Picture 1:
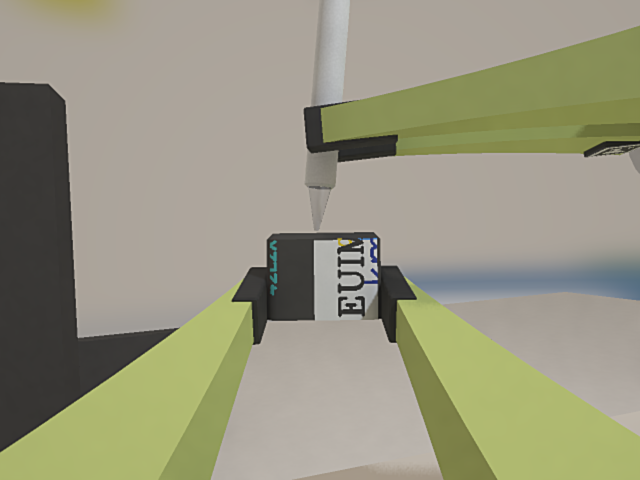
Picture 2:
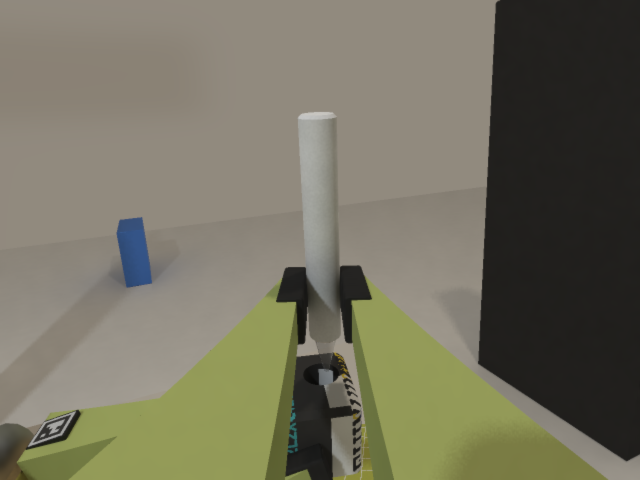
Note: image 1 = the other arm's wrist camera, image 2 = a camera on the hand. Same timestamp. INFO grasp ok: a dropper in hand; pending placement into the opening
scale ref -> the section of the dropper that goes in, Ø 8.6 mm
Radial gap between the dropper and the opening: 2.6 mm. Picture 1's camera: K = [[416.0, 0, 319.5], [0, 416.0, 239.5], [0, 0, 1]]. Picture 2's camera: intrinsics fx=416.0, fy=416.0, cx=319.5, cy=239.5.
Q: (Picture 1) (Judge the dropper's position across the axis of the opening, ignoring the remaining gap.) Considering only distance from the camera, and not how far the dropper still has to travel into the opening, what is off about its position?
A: It is too far from the camera
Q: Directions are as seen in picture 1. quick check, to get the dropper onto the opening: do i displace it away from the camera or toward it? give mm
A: toward the camera, 2.1 mm
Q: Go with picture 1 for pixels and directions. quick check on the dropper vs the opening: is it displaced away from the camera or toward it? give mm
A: away from the camera, 2.1 mm
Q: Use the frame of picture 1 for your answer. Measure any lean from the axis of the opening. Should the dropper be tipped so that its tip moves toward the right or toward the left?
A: Its tip should move toward the right.
